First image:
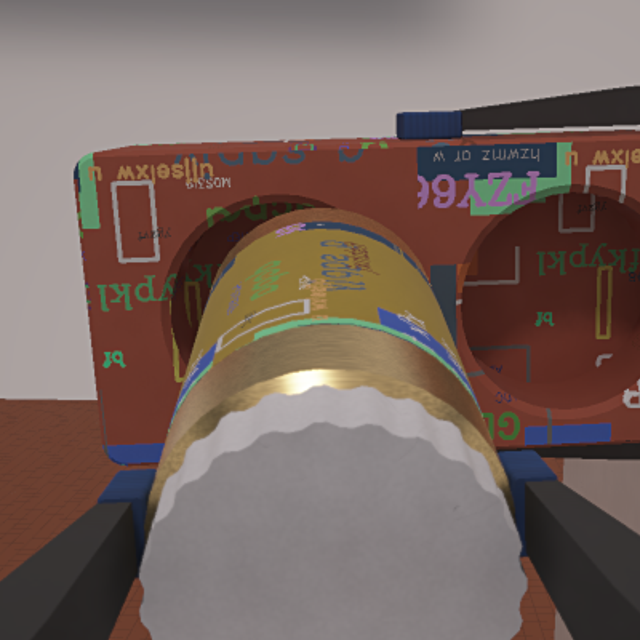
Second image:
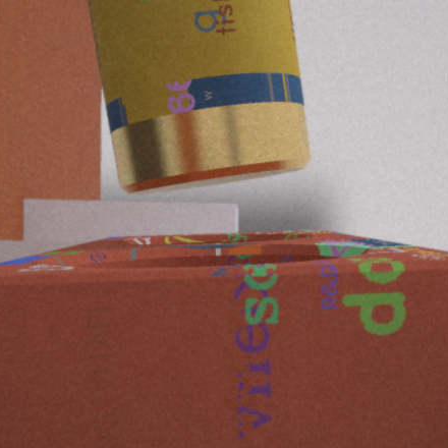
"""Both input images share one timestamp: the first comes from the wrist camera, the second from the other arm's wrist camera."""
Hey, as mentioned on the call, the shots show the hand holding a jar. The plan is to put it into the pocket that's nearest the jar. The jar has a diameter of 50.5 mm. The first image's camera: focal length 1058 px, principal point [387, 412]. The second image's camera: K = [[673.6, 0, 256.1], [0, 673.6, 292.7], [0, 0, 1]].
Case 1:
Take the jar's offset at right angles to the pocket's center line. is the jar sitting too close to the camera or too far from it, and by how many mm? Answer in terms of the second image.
too close to the camera, 9.5 mm
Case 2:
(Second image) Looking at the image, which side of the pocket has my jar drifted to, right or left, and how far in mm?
Right, 2.1 mm
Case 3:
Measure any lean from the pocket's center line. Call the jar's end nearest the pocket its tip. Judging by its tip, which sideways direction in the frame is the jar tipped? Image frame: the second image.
Right
